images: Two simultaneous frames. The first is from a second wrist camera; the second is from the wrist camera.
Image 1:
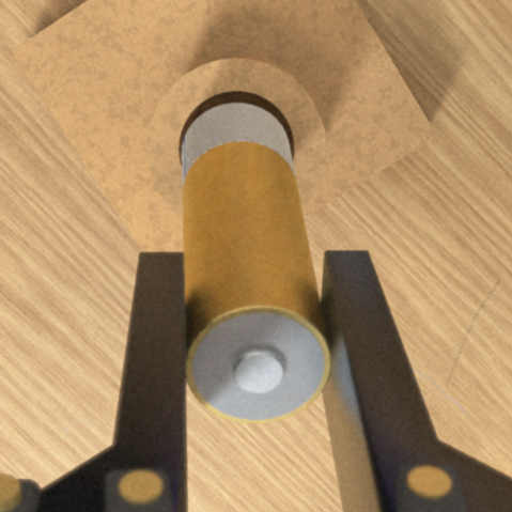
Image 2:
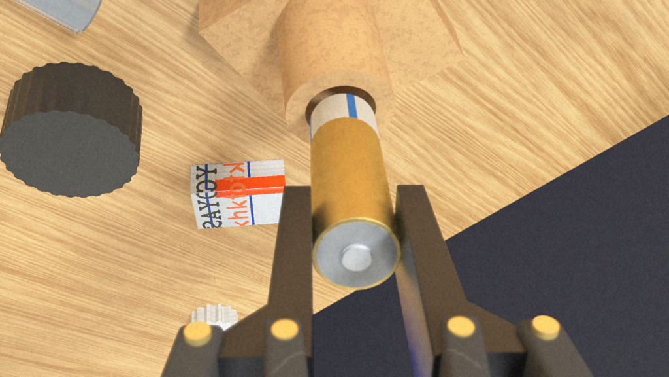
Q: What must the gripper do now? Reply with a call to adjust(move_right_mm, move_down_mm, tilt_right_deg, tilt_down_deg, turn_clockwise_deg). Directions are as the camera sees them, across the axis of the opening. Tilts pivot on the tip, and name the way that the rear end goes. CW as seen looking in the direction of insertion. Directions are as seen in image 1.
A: adjust(0.0, 0.0, -5, -21, 0)
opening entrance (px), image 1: (236, 149)
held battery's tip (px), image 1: (235, 151)
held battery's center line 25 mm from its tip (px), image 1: (242, 214)
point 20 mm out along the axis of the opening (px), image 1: (232, 159)
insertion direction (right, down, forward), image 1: [0.05, -0.18, 0.98]
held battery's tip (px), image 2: (342, 123)
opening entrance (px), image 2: (340, 111)
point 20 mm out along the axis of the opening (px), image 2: (348, 158)
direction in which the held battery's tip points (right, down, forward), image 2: [-0.04, -0.52, 0.85]
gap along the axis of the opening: 5.2 mm
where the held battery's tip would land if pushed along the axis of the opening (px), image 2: (340, 111)
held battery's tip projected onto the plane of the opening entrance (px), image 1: (236, 149)
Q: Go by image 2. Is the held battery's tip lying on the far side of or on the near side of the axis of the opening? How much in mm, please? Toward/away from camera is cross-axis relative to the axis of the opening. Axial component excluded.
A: 0.0 mm
